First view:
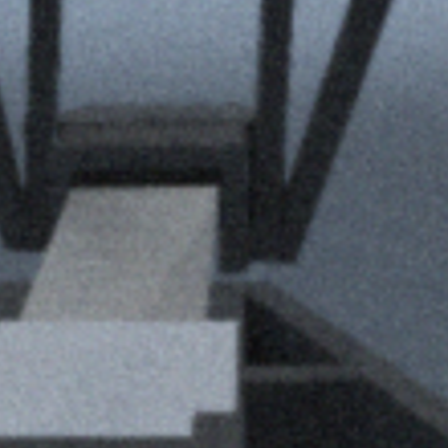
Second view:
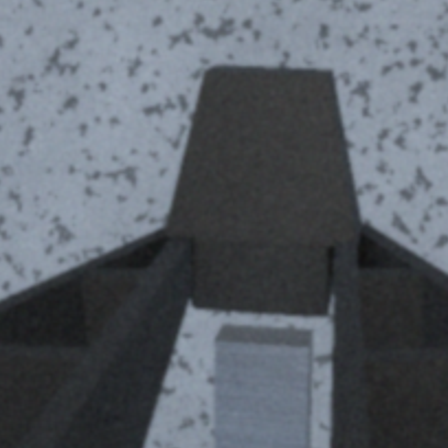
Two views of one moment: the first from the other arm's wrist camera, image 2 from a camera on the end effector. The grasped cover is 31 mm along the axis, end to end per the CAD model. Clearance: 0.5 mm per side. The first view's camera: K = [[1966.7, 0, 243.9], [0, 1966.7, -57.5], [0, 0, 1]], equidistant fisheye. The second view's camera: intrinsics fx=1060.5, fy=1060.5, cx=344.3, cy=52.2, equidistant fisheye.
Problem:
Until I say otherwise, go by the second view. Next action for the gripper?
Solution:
It's lined up and straight, so push it straight on.

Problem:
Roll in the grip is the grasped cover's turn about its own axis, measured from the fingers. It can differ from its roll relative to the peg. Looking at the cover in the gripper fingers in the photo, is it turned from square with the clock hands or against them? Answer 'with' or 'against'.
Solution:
with

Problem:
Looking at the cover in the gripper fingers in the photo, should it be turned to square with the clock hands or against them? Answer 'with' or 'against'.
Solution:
against

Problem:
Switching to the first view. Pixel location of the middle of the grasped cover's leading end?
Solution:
[148, 211]

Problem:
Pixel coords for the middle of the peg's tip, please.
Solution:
[145, 227]

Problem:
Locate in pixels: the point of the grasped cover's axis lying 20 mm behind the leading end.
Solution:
[159, 162]

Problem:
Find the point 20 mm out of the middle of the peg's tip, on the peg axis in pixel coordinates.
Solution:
[157, 175]

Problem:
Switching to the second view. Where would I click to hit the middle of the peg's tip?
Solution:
[264, 335]

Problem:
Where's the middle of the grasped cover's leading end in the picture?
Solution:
[264, 299]

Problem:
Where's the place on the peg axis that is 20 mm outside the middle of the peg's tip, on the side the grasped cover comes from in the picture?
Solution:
[266, 190]

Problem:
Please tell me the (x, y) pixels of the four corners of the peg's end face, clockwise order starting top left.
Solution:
[222, 323], [313, 329], [308, 347], [213, 341]

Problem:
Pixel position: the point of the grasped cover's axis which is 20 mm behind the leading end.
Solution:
[267, 151]

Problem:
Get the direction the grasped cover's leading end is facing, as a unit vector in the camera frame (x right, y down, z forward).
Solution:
[-0.03, 0.99, 0.10]

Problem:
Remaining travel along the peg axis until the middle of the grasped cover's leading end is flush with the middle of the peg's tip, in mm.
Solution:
5 mm

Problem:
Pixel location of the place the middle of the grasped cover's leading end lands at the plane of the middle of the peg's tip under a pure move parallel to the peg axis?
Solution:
[264, 335]

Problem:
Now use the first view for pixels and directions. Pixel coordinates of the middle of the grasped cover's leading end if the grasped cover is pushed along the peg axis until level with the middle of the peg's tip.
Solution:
[145, 225]

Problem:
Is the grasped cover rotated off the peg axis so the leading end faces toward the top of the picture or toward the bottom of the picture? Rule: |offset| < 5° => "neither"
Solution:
neither
